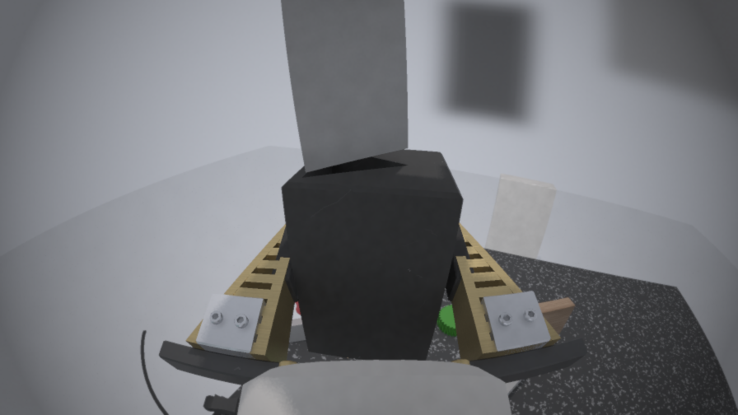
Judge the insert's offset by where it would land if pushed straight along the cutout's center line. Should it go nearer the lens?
Yes

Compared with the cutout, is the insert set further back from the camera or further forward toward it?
Further back

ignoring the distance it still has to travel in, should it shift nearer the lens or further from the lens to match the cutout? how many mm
nearer the lens, 2.5 mm

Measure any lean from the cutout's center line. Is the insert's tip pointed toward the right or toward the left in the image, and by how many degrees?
Toward the right, 5°

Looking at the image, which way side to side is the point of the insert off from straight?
Right

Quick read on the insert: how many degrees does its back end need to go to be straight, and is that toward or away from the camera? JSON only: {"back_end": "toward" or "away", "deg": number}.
{"back_end": "away", "deg": 8}
